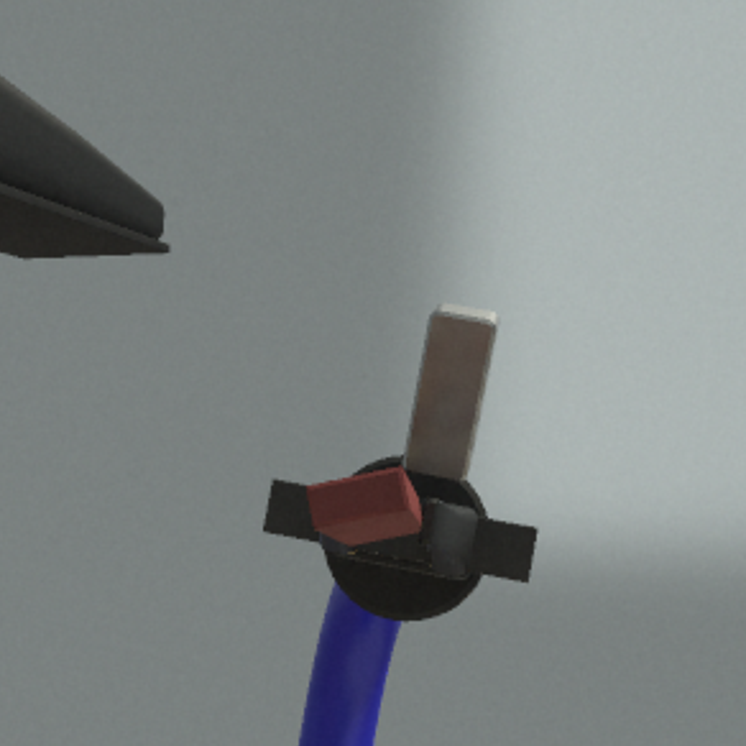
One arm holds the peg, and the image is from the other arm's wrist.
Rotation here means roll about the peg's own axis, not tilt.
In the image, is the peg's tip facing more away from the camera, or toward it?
Toward
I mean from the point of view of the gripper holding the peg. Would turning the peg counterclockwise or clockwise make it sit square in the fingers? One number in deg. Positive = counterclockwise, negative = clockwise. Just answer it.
22
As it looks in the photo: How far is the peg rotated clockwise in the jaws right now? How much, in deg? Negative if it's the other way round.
-22
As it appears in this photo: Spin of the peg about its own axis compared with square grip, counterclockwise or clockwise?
Counterclockwise
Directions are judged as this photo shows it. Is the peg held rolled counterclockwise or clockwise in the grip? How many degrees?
Counterclockwise, 22 degrees
